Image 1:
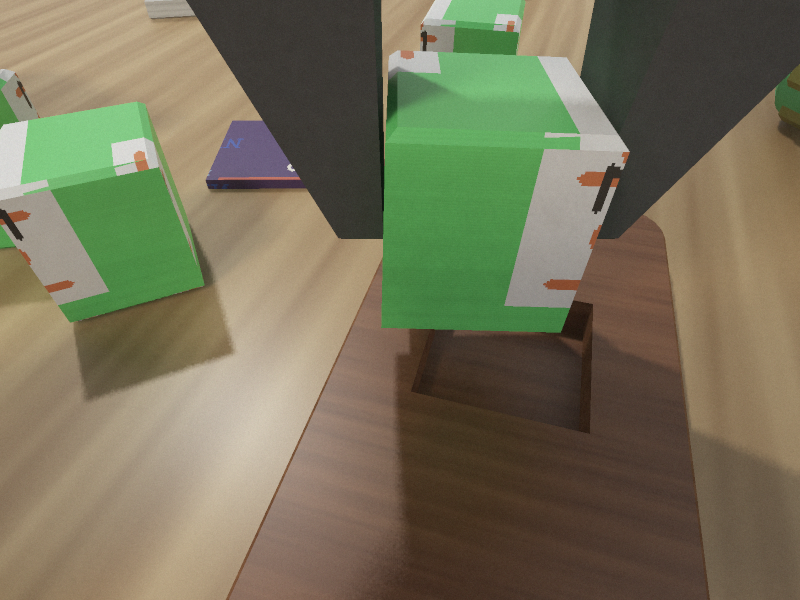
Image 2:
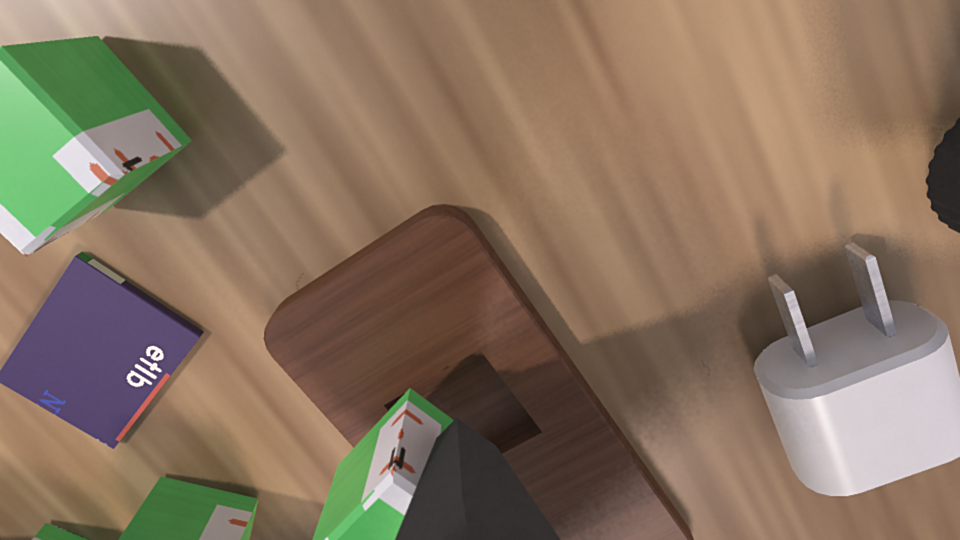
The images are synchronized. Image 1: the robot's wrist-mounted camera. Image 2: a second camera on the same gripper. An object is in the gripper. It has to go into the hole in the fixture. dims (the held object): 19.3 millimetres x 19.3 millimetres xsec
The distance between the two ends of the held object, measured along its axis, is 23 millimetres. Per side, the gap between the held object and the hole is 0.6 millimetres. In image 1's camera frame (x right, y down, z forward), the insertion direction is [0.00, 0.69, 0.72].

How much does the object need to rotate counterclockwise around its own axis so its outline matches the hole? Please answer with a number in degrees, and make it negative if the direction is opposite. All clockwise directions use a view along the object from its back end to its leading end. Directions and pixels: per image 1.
-15.6
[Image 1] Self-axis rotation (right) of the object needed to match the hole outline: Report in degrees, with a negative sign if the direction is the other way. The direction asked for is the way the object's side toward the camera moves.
-15.6
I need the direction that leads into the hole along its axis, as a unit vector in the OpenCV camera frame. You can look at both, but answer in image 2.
[0.00, -0.38, 0.92]
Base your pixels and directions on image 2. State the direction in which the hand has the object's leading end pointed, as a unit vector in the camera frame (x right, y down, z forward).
[0.00, -0.33, 0.94]
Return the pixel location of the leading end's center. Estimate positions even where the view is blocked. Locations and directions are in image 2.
(419, 456)
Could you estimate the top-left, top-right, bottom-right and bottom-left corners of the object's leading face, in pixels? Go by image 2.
(411, 392), (492, 452), (426, 516), (346, 460)
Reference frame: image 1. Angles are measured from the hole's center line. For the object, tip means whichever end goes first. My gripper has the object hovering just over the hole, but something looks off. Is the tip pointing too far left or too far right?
Too far left.
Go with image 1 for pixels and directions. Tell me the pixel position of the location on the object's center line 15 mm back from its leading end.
(480, 166)
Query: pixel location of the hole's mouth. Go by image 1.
(508, 344)
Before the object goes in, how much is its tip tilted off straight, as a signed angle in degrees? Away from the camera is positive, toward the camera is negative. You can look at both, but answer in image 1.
-2.8°
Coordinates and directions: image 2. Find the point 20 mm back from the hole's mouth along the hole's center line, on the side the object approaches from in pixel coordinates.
(460, 498)
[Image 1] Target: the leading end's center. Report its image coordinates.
(462, 276)
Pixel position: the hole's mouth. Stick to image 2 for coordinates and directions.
(463, 418)
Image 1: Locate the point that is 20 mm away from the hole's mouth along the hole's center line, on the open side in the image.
(539, 217)
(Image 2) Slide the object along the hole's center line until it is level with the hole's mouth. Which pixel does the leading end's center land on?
(423, 428)
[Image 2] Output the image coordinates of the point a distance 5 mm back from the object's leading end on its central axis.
(416, 475)
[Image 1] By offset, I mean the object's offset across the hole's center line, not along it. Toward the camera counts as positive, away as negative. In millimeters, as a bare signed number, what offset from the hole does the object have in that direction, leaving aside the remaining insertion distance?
-2.6
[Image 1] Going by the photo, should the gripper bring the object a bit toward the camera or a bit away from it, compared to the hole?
A bit toward the camera, 2.6 mm.
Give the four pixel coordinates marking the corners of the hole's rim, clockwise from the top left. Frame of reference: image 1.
(446, 276), (593, 304), (589, 433), (410, 391)
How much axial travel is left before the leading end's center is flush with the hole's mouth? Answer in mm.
7.9 mm
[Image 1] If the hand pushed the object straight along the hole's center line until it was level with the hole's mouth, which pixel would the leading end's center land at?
(457, 319)
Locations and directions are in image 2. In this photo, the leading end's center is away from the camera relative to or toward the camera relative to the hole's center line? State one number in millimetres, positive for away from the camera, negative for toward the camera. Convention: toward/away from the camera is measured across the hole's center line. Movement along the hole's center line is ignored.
2.7
